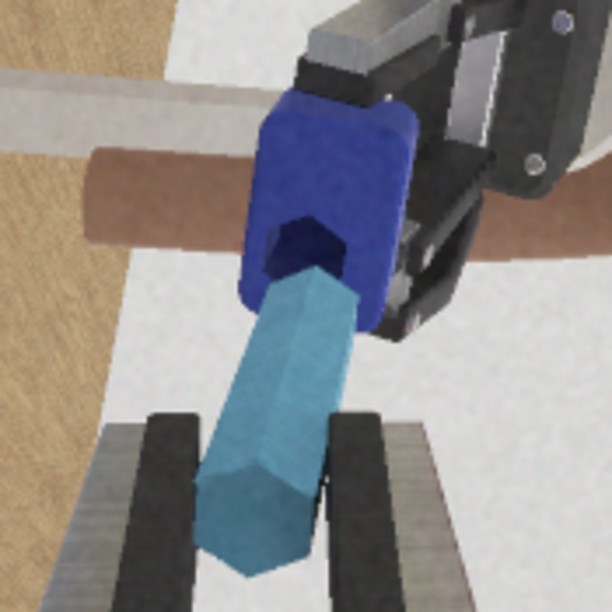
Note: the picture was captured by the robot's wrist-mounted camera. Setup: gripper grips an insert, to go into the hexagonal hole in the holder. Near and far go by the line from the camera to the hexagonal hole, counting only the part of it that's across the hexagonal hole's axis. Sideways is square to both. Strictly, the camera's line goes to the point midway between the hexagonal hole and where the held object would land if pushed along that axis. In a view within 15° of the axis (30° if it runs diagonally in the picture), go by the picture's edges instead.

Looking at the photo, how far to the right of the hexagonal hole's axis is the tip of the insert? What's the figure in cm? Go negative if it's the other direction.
0.4
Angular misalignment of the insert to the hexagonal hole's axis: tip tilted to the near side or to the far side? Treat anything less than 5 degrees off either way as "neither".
neither
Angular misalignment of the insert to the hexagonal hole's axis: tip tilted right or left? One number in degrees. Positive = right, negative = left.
-2
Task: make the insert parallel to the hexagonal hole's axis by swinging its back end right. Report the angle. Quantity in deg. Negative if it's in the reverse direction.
-2
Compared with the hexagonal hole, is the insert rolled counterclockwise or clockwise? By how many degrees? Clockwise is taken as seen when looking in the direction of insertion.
Counterclockwise, 3 degrees
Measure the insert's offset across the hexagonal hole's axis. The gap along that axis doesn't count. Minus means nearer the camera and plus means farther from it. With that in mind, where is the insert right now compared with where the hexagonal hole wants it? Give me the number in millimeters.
-3 mm
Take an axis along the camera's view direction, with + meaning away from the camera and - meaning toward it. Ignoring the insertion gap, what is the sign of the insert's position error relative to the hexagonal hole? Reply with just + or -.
-
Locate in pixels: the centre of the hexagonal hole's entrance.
(304, 257)
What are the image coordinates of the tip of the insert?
(312, 312)
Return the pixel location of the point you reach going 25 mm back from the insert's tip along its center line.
(288, 395)
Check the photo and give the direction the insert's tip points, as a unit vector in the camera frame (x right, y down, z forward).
[0.07, -0.26, 0.96]
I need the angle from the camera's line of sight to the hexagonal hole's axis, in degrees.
25 degrees
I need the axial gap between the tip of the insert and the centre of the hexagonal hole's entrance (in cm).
2.2 cm
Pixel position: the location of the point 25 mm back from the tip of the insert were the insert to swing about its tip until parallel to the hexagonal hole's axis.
(277, 398)
